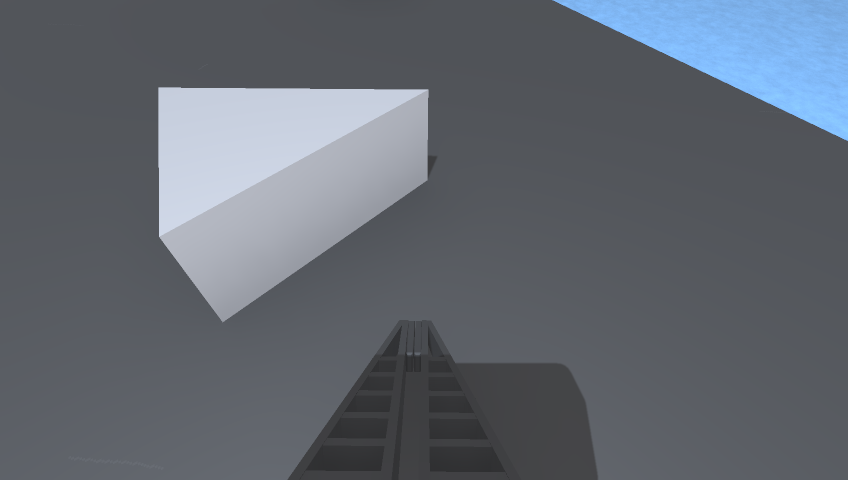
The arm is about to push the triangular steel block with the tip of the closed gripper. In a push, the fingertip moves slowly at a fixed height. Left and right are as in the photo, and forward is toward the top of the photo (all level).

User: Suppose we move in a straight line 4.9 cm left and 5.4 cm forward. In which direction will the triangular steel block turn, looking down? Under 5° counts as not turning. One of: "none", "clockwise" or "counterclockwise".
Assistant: none

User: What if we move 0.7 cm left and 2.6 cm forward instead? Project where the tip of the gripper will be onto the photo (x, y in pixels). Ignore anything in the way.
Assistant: (394, 259)

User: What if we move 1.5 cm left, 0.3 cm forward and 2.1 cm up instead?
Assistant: (358, 279)
